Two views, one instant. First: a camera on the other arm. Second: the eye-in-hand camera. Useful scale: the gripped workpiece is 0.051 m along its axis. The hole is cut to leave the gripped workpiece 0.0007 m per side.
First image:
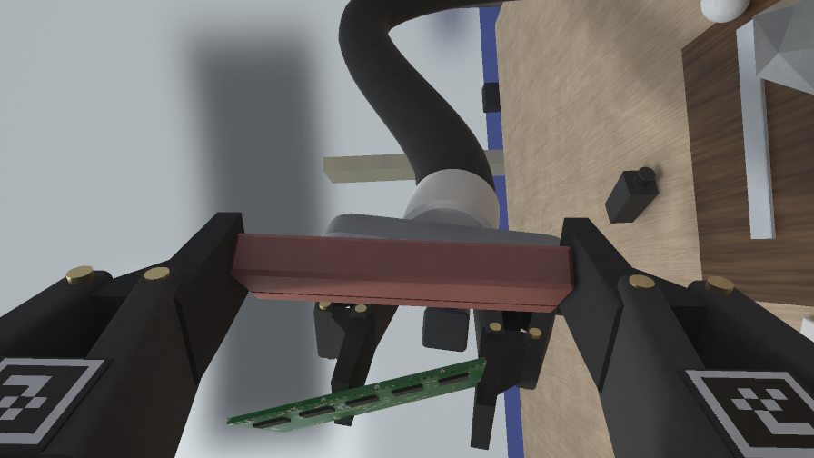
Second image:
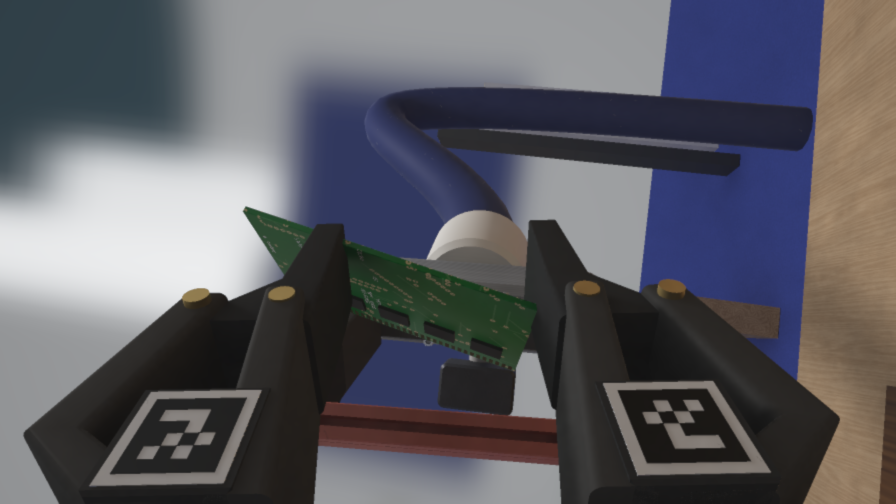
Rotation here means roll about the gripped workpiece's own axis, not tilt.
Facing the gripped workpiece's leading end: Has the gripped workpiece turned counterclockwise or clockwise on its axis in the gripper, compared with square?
Counterclockwise

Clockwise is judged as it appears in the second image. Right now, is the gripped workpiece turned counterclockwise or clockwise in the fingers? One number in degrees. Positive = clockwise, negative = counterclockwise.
21
